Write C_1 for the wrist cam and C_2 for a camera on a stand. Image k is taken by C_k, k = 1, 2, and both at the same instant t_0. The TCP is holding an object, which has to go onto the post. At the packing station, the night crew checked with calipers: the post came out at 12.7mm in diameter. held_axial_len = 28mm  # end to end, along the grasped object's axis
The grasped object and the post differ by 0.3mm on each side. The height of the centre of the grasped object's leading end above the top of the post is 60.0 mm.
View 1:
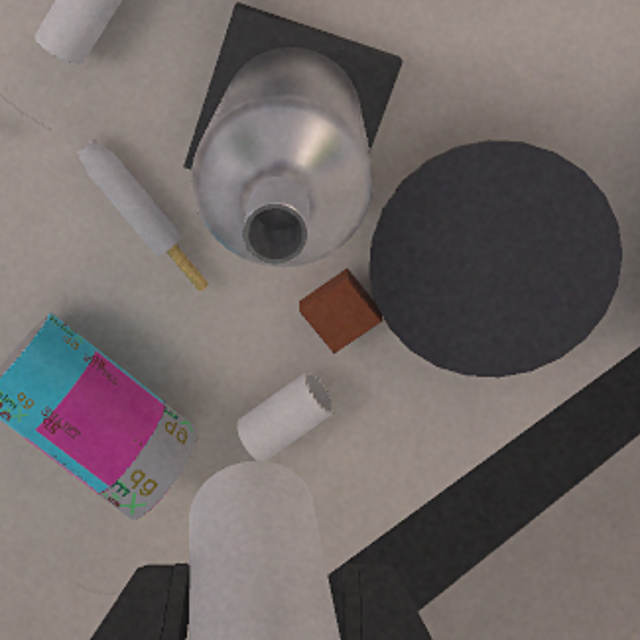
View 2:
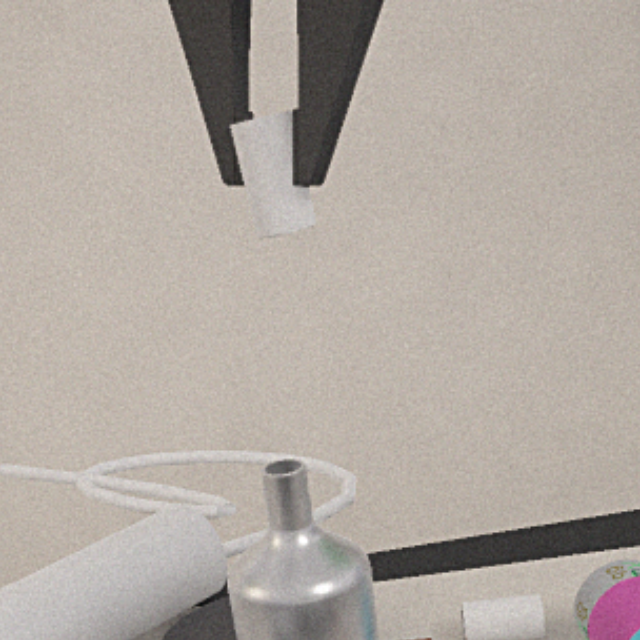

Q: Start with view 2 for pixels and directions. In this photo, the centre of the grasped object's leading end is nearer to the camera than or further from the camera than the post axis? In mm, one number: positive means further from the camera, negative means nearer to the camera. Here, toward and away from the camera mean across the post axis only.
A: 10.9
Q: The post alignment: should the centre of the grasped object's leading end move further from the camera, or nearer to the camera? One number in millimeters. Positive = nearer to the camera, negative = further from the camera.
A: 10.9
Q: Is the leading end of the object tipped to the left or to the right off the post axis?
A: right
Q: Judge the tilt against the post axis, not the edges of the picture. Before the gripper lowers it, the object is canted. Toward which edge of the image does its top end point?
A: Left
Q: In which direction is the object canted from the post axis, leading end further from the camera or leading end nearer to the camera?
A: nearer
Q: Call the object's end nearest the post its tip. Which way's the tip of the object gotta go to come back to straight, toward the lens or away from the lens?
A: Away
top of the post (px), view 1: [275, 234]
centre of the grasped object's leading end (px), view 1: [251, 512]
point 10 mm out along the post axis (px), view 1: [272, 254]
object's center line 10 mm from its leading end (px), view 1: [257, 571]
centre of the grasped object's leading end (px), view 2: [286, 231]
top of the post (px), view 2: [282, 467]
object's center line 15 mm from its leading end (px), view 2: [273, 171]
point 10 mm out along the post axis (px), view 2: [277, 432]
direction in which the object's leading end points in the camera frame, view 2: [0.22, 0.90, 0.36]
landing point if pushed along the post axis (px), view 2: [316, 448]
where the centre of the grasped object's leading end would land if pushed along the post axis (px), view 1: [275, 305]
